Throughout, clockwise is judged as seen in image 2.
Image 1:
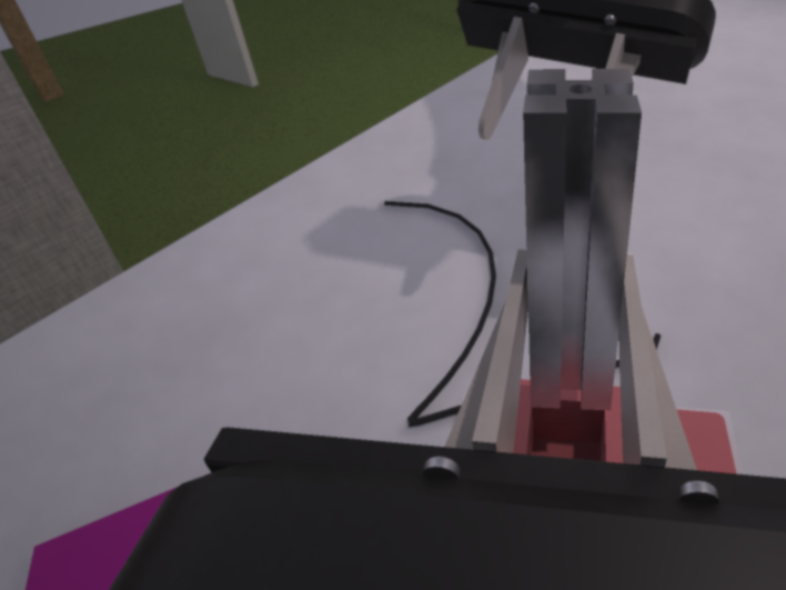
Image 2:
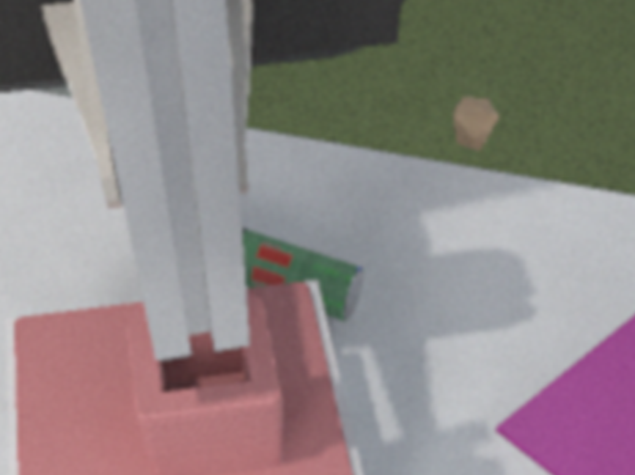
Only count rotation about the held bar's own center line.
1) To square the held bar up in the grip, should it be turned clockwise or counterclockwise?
Clockwise
